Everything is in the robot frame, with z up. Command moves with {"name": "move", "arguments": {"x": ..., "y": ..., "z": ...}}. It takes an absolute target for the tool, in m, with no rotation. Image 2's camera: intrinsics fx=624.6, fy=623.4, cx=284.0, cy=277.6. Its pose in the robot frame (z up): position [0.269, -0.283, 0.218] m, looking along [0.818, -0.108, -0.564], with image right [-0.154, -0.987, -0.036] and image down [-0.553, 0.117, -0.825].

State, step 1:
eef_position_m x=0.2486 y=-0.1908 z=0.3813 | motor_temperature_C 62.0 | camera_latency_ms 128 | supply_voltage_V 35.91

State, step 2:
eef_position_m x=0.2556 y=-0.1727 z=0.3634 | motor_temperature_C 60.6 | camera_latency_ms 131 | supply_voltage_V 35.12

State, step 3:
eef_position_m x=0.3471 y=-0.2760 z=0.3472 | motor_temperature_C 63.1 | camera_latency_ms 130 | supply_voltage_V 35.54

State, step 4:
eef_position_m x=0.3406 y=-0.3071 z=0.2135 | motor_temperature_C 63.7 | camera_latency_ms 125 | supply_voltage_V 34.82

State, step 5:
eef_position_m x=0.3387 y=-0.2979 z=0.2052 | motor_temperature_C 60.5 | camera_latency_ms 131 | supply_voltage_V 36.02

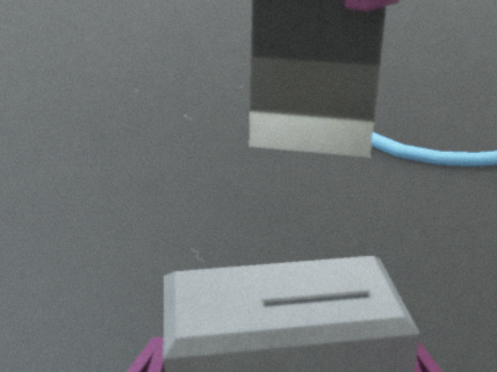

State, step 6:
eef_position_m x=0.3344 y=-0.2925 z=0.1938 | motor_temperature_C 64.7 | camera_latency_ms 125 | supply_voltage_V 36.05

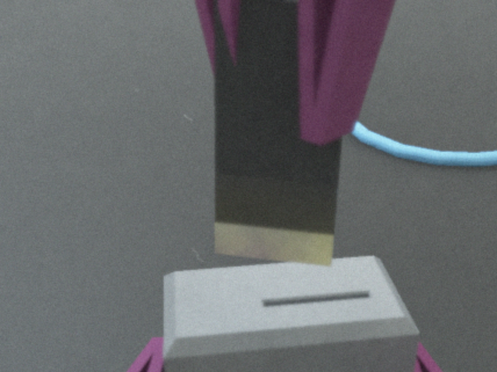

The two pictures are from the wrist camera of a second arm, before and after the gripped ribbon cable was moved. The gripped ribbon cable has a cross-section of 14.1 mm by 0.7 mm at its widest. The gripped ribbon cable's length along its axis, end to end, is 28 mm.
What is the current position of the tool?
x=0.3344 y=-0.2925 z=0.1938
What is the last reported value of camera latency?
125 ms
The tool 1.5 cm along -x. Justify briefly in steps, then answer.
Now at x=0.3344 y=-0.2925 z=0.1938
Move by x=-0.0150 y=0.0000 z=0.0000
x: 0.3344 - 0.0150 = 0.3194
y: -0.2925 + 0.0000 = -0.2925
z: 0.1938 + 0.0000 = 0.1938
Answer: {"name": "move", "arguments": {"x": 0.3194, "y": -0.2925, "z": 0.1938}}
